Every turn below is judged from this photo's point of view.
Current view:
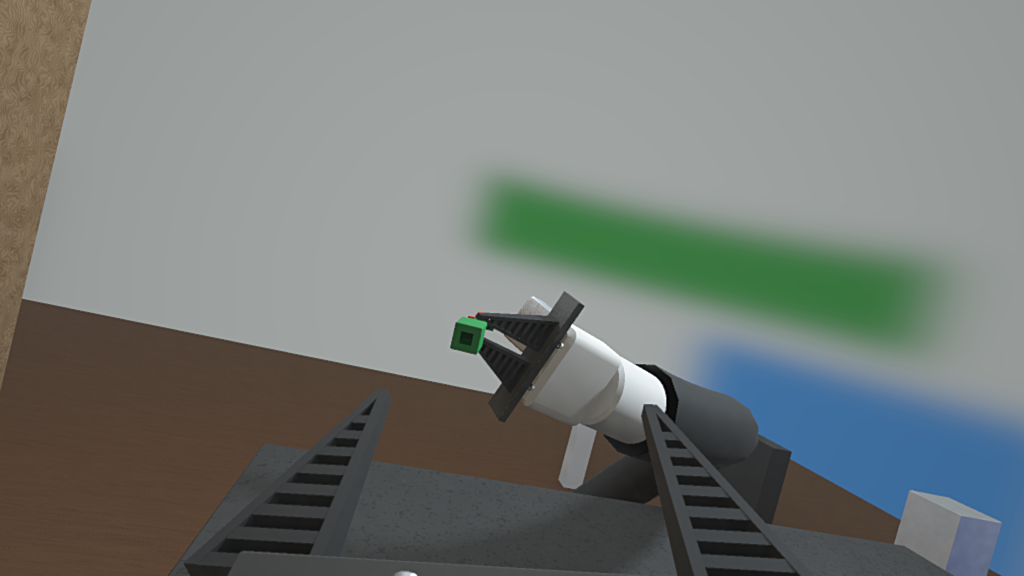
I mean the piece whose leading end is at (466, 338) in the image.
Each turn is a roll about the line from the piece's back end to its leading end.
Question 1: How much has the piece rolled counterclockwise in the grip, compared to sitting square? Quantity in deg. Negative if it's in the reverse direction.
20.7
